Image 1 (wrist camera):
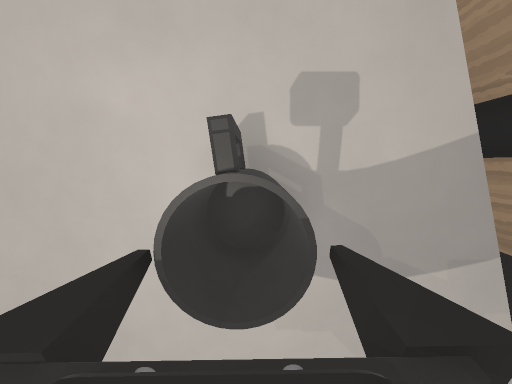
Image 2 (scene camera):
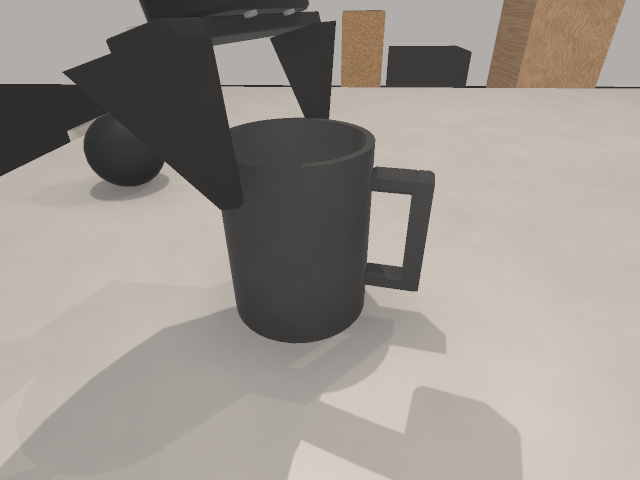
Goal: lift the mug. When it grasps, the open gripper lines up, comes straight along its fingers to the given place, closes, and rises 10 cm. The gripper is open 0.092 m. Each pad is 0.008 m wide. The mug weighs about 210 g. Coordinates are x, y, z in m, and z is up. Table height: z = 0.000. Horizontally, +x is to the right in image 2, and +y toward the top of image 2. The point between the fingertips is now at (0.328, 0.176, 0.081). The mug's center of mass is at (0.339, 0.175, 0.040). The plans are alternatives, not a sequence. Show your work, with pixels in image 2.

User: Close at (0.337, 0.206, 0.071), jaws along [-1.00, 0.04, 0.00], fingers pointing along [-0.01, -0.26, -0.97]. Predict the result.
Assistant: Open fingertips: (224, 160) and (389, 161)
Their height above the table: 0.071 m
Way in: clear.
The fingers overlap it by 0.023 m from their tips.
They meet a corner or a slope.
That's too steep for friction to hold.
Answer: It slips out as the fingers close.

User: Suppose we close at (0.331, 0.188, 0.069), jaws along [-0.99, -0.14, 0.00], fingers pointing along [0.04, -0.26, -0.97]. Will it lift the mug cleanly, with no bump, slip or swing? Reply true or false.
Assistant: Open fingertips: (203, 183) and (381, 172)
Their height above the table: 0.069 m
Way in: clear.
The fingers overlap it by 0.026 m from their tips.
Width at the pads: 0.070 m
Once gripped, the pads press on it about 10° from head-on.
Weight: about 210 g
Center of mass: (309, 237)
The pads can hold that.
Answer: true

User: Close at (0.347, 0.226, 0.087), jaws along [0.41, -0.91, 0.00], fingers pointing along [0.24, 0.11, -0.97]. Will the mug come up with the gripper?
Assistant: Open fingertips: (296, 106) and (364, 144)
Their height above the table: 0.087 m
Way in: a finger hits the mug at (366, 135).
Answer: No
